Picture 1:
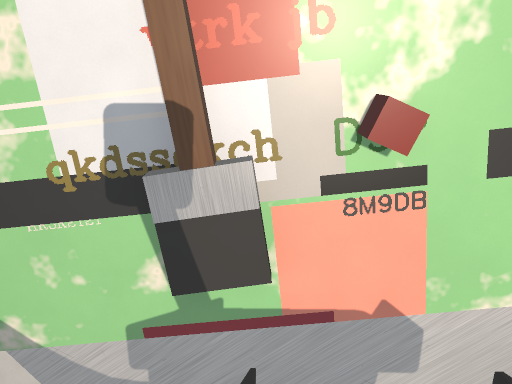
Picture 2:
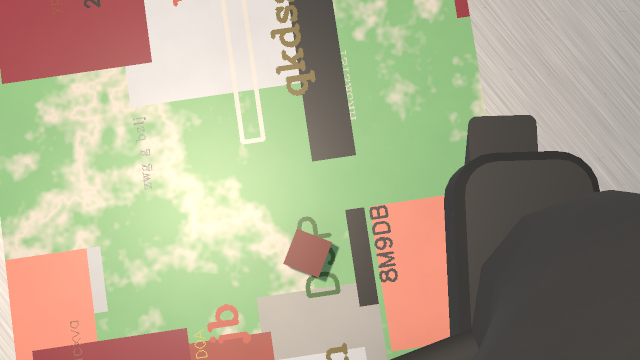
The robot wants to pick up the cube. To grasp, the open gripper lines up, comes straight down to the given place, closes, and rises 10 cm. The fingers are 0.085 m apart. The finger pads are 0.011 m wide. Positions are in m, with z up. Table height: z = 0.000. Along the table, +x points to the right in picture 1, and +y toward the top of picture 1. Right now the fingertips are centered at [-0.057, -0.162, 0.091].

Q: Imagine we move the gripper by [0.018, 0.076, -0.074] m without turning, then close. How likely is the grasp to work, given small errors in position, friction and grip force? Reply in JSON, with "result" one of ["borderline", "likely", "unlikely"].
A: {"result": "likely"}

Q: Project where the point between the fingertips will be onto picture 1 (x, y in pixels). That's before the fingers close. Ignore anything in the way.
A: [383, 139]

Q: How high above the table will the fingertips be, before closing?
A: 0.018 m
